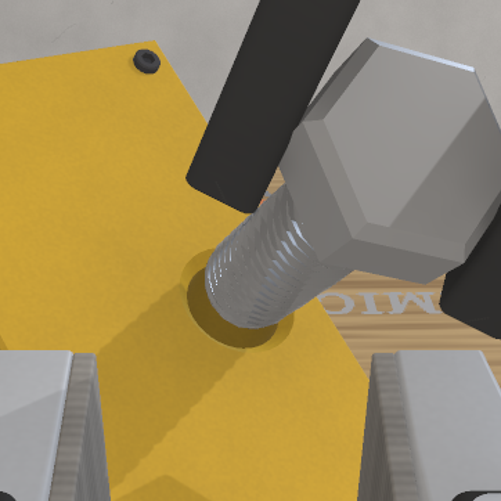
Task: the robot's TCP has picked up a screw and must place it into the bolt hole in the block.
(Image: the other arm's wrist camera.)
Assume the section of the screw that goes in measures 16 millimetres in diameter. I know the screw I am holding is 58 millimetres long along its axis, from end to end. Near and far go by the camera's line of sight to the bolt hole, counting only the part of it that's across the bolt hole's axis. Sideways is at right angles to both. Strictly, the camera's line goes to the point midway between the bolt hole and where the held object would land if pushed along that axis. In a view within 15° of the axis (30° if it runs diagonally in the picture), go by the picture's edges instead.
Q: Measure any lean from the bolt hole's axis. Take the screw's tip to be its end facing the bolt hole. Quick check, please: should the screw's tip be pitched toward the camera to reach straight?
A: Yes

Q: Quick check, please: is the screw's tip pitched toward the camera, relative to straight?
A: No

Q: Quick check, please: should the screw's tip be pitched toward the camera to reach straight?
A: Yes
